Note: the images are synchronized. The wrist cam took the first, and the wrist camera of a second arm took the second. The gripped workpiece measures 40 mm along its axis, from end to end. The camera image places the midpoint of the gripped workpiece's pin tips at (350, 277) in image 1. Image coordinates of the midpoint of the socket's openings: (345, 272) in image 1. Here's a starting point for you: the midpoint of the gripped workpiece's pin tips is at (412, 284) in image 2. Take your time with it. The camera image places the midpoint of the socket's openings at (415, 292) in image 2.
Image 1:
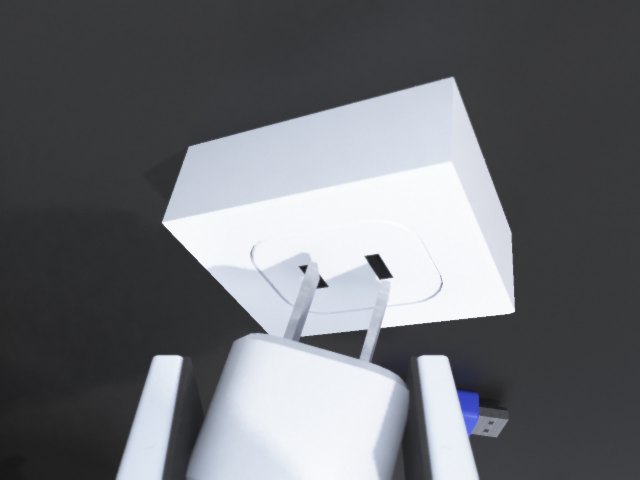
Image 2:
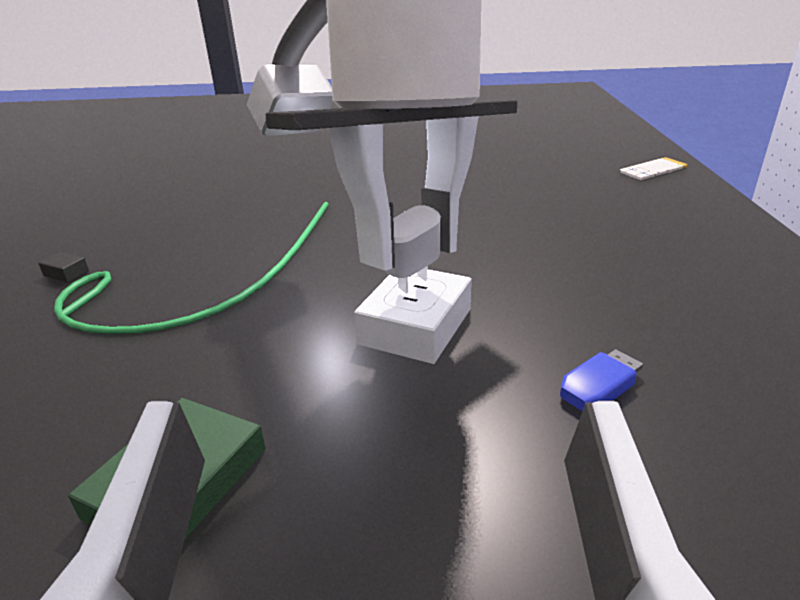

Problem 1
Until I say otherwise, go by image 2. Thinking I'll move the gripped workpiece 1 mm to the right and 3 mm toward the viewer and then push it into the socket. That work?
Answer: Not yet. Swing the gripped workpiece's back end 14° away from the viewer, pivoting on its leading end. Turn it 25° anticlockwise, as seen from its back end. Then make that move, and push it straight in.
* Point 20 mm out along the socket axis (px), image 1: (331, 374)
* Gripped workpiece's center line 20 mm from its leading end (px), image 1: (315, 388)
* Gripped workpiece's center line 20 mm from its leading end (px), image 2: (411, 254)
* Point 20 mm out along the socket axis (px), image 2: (414, 257)
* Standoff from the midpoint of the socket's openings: 3 mm
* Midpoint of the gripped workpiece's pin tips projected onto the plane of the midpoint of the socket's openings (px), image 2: (413, 289)
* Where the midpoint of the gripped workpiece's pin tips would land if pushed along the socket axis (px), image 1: (352, 262)

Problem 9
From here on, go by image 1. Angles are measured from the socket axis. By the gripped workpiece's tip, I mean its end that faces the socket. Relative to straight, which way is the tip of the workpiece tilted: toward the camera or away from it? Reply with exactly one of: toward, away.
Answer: toward

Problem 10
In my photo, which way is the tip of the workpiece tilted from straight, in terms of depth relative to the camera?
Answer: Toward the camera
